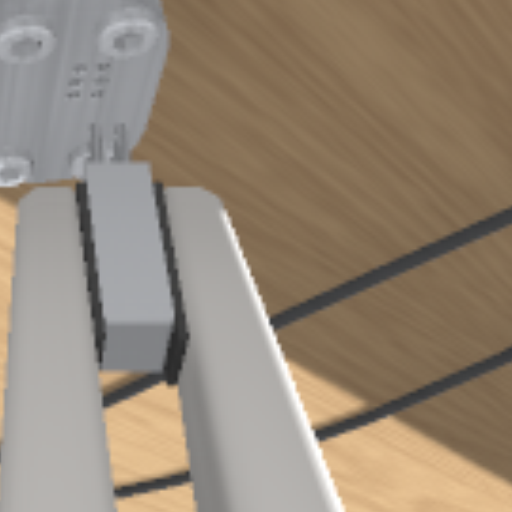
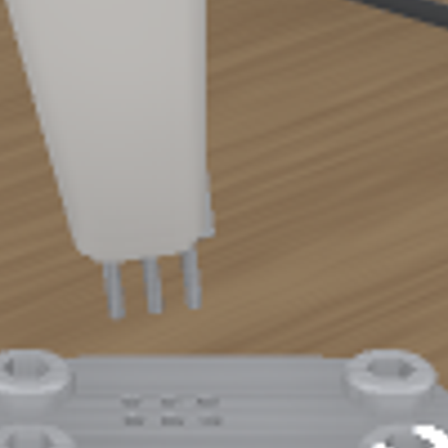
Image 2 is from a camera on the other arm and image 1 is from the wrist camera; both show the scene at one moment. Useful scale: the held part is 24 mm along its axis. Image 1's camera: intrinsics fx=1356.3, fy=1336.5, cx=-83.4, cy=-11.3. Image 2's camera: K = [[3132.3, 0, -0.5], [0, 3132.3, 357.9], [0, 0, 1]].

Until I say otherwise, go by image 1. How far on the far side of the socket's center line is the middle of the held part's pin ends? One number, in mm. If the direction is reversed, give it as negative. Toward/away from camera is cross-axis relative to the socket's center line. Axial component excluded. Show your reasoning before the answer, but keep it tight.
Image 1: tip at [105, 142], socket at [88, 82]
Image 2: tip at [154, 299], socket at [170, 410]
Let g be the gap along the axis, d the offset away from image 1's camera, and s the offset to the right in image 1
s ≈ 0.3 mm
In image 1 it looks 6.3 mm out along the axis: 0.84 g + 0.55 d = 6.3
In image 2 it looks -1.3 mm across the axis (right is positive): 0.95 d - 0.3 s = -1.3
Solving: g = 8.3 mm, d = -1.3 mm
Answer: -1.3
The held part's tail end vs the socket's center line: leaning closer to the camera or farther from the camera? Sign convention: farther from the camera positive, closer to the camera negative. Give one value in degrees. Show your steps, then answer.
If it were straight, the held part would be seen about 60° from end-on
It's seen about 50° from end-on
Its tail end leans 60 - 50 = 10° closer to the camera, so its tip points farther from the camera
Answer: -10
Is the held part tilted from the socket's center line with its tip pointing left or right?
right
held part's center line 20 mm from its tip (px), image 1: [129, 313]
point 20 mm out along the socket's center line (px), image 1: [125, 253]
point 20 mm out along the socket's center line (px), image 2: [180, 136]
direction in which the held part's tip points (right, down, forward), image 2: [0.14, 0.82, 0.55]
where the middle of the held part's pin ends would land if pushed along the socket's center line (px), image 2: [151, 410]
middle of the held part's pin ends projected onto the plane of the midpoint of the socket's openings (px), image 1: [90, 75]
